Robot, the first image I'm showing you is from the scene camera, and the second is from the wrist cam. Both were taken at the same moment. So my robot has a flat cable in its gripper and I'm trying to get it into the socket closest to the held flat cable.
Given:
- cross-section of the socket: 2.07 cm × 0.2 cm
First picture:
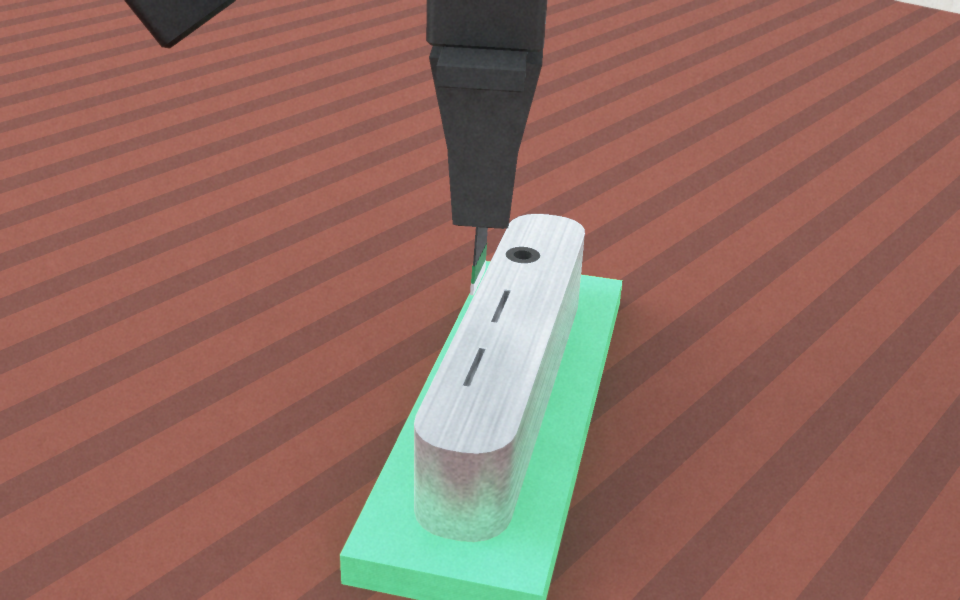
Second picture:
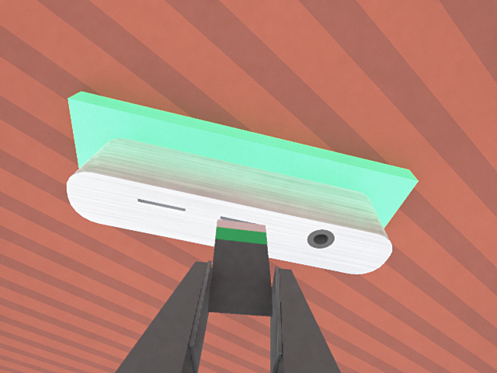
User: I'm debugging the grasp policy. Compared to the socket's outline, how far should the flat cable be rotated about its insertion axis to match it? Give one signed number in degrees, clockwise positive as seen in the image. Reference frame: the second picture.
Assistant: 2°
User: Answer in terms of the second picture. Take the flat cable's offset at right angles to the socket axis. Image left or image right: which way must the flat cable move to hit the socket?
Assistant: Image right
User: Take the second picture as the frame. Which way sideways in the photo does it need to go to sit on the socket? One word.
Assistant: right
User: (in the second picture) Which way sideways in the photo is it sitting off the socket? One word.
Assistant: left
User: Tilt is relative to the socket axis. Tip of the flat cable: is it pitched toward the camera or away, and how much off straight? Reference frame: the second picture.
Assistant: Toward, 2°
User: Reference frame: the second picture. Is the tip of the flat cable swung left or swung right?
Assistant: It's swung left.
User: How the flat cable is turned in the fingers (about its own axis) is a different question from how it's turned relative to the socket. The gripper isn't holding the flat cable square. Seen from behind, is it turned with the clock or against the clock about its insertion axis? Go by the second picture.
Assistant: It's turned with the clock.
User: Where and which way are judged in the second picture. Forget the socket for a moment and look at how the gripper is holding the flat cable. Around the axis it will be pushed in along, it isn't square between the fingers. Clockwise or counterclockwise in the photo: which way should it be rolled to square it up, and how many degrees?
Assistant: counterclockwise, 8 degrees
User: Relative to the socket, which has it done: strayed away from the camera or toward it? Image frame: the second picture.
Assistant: toward
